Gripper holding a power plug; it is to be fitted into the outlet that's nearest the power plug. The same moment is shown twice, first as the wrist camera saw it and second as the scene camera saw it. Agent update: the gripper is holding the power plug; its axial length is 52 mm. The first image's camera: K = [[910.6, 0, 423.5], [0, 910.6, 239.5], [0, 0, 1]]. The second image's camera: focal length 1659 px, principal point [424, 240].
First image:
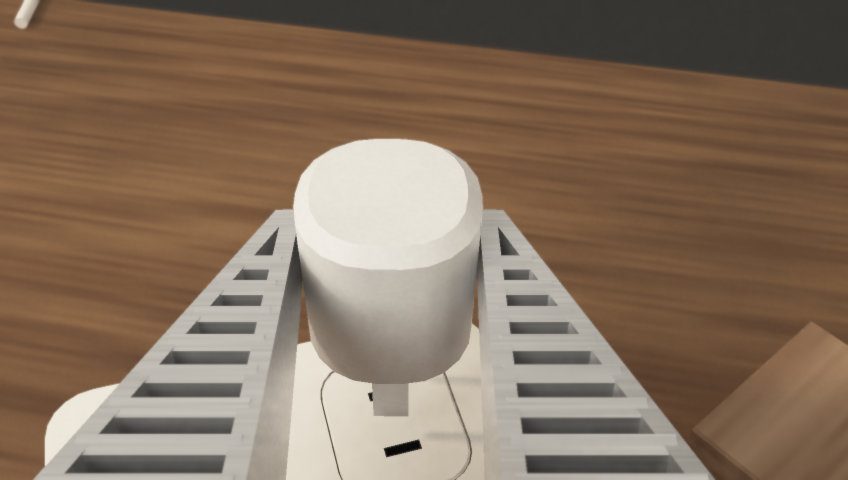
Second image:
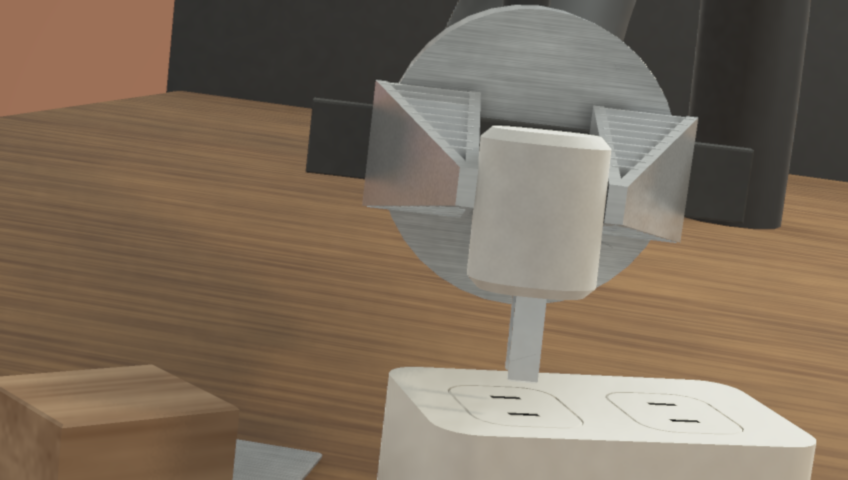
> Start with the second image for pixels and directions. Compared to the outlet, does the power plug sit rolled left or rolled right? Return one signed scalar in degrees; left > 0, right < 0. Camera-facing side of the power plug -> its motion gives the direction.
+16

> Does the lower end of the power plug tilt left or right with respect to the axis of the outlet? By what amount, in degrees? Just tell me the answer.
right, 1°

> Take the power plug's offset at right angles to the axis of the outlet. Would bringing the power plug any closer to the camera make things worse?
Yes

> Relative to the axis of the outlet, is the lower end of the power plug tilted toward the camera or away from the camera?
toward

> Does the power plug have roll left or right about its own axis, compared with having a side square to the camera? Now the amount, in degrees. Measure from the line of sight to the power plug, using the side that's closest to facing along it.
right, 4°
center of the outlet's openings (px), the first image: [394, 420]
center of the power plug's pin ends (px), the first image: [391, 383]
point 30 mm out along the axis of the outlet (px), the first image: [390, 320]
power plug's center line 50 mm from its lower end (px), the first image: [388, 200]
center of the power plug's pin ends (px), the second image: [520, 376]
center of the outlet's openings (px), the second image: [514, 405]
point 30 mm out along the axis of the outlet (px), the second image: [532, 269]
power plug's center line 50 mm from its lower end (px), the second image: [545, 142]
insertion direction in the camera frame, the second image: [-0.11, 0.98, 0.17]
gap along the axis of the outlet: 7 mm
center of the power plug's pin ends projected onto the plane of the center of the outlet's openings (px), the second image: [516, 409]
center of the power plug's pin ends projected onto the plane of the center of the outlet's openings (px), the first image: [392, 406]
